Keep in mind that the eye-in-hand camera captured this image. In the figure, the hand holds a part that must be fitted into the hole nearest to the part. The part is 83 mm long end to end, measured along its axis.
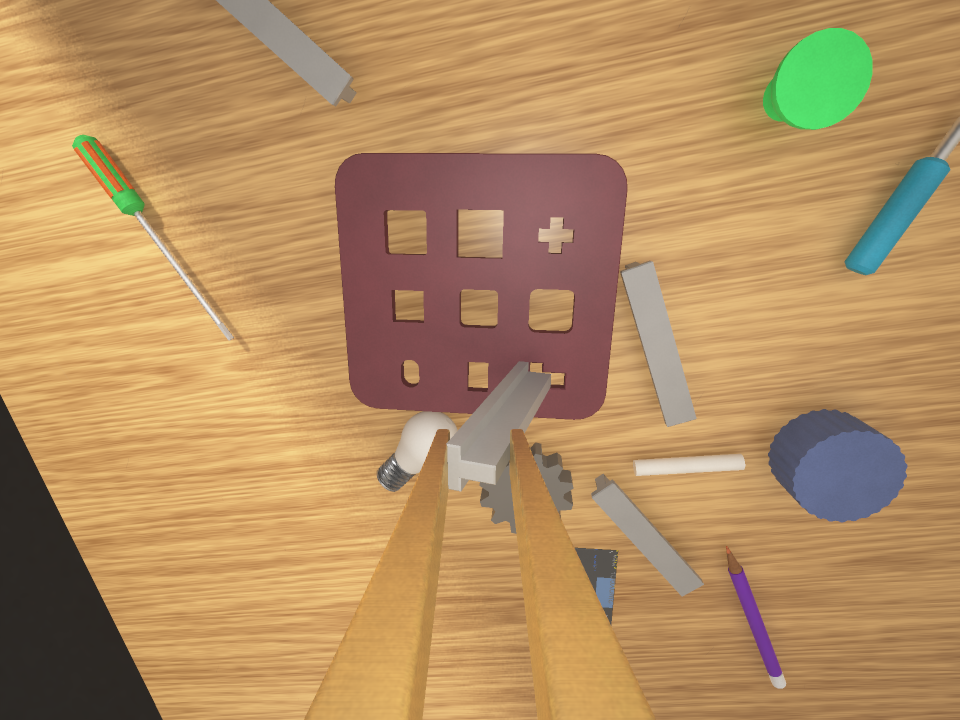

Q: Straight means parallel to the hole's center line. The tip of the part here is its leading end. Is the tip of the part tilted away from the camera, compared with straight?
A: Yes
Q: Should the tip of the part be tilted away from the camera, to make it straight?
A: No
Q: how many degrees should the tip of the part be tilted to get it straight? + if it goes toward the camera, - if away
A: +2°
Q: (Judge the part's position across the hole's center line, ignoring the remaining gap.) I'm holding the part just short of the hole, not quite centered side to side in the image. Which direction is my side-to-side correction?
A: Rightward.
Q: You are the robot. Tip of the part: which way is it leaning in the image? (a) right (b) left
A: a
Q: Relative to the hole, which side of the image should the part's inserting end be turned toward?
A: Left
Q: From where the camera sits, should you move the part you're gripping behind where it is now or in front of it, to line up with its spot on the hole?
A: Behind
